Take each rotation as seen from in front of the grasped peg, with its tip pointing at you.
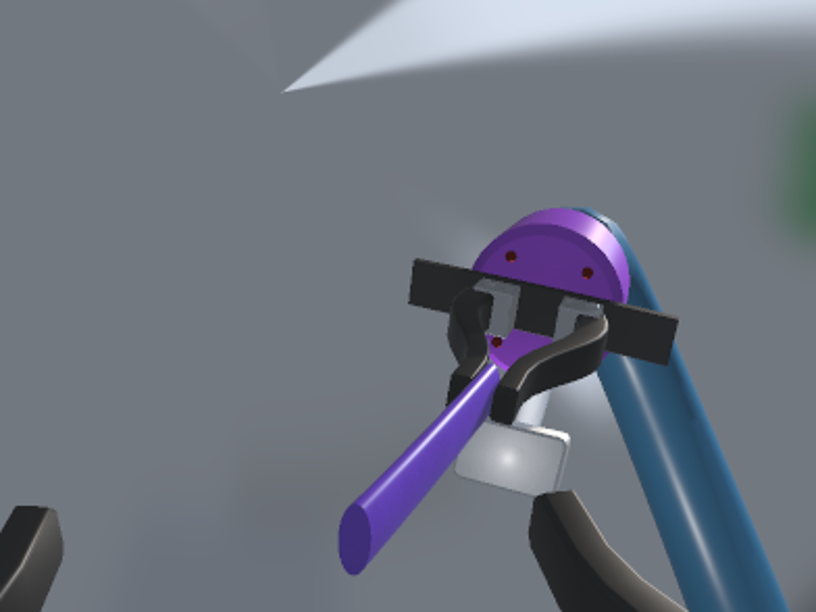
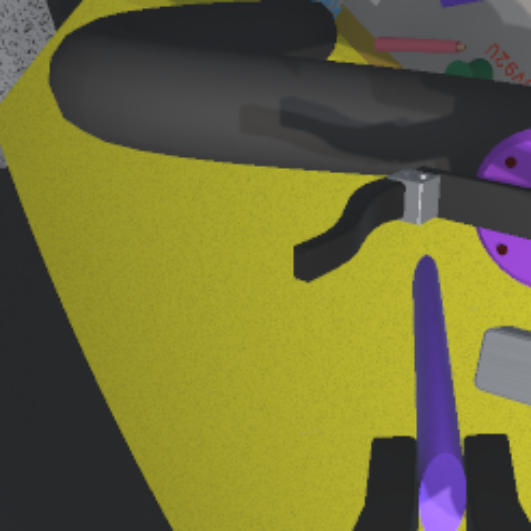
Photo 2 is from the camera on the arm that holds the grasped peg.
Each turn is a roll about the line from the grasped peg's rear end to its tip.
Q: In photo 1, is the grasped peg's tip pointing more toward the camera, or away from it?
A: Toward
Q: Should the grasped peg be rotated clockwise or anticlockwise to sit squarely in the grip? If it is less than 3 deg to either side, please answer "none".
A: Clockwise
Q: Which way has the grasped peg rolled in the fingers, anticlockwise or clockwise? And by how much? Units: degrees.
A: Anticlockwise, 4 deg
